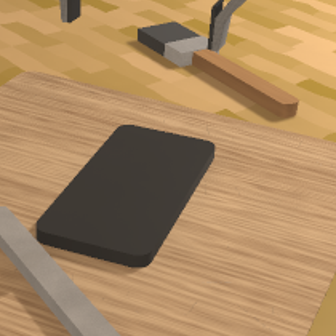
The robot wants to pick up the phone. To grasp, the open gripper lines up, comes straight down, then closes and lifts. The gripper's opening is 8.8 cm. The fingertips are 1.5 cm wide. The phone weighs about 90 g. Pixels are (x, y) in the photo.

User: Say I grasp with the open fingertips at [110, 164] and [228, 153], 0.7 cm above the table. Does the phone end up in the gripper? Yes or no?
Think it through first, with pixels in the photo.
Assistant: Way in: a finger hits the phone at [107, 157].
Answer: No
